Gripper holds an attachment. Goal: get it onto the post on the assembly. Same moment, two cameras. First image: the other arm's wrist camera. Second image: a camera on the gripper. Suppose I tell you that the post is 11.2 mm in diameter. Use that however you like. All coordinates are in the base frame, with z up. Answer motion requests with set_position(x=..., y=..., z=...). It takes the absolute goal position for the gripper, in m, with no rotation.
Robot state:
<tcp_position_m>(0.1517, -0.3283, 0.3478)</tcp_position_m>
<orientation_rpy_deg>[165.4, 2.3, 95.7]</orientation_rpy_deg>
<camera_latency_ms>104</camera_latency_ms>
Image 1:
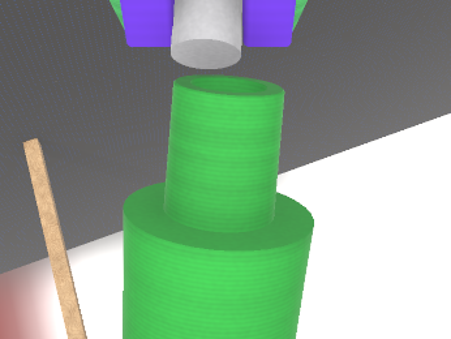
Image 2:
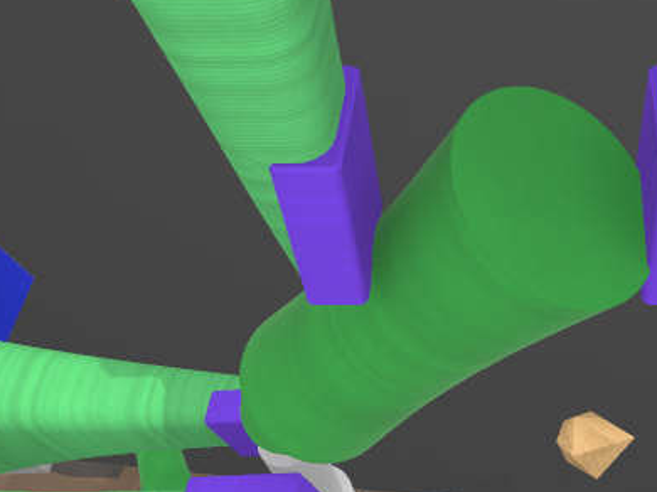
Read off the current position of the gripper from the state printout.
(0.1517, -0.3283, 0.3478)
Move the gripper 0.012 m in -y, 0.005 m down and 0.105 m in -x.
set_position(x=0.0467, y=-0.3403, z=0.3428)
